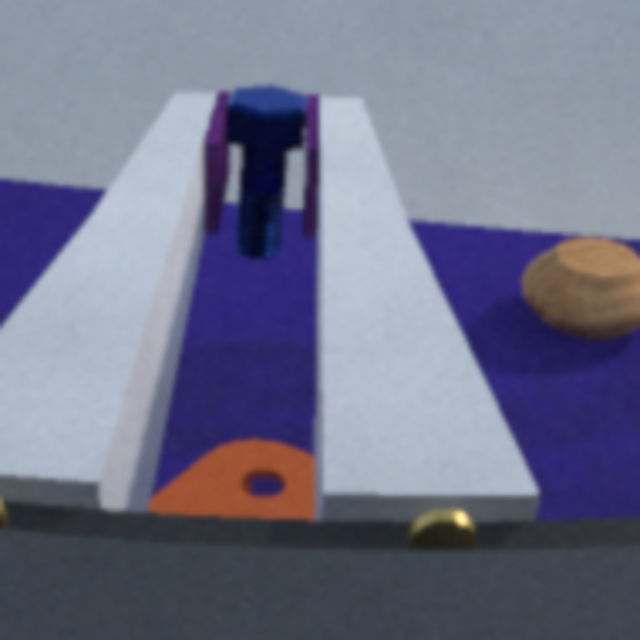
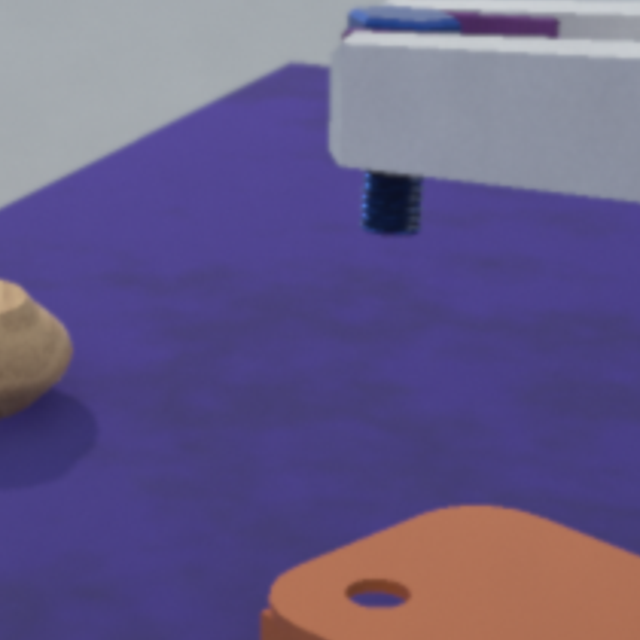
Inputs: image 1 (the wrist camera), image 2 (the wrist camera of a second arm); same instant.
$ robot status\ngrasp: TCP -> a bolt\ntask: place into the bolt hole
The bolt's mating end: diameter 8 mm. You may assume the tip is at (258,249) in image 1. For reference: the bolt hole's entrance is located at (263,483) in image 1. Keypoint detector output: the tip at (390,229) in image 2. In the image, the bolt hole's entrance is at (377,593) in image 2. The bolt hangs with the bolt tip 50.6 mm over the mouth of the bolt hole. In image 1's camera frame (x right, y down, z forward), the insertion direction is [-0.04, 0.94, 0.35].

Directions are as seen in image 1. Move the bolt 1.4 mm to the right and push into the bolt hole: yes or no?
No. Tilt the bolt's top 3° to the left, pivoting on its tip. Then make that move, and slide it straight in.
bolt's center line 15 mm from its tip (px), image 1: (263,169)
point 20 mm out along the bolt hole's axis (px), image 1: (264,398)
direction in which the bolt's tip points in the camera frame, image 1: [-0.08, 0.93, 0.37]
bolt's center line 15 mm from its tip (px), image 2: (398,112)
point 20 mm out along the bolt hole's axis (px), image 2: (383,452)
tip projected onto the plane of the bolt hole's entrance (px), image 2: (376,598)
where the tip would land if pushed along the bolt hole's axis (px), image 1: (255,483)
